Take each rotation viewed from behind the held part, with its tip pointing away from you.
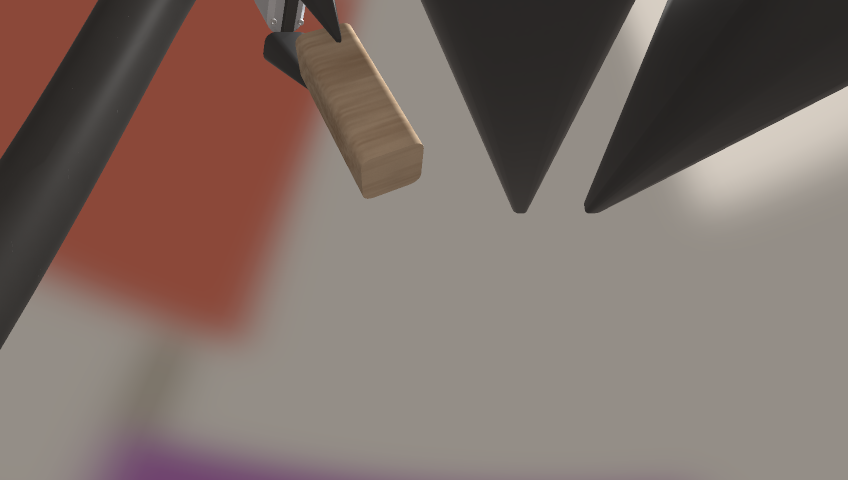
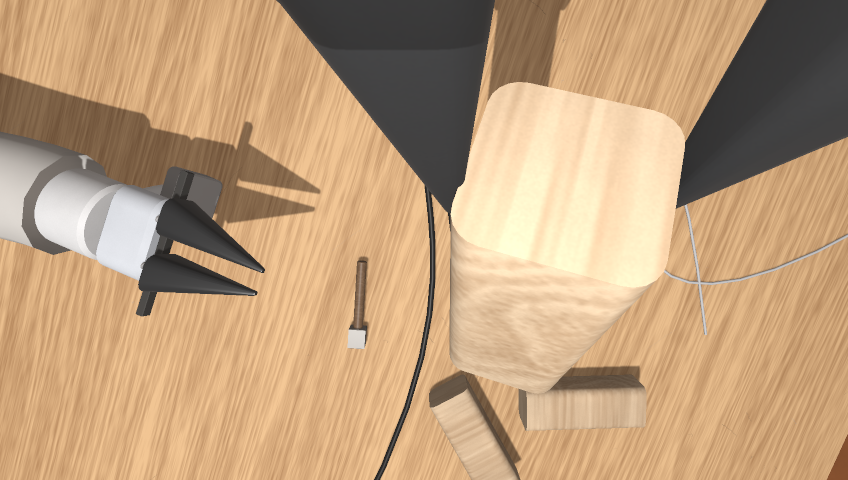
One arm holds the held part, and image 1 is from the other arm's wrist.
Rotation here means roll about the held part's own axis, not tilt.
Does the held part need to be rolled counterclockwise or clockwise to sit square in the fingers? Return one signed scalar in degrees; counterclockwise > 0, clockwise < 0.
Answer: +18

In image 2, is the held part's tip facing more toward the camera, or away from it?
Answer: away

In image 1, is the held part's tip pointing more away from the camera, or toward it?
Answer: toward
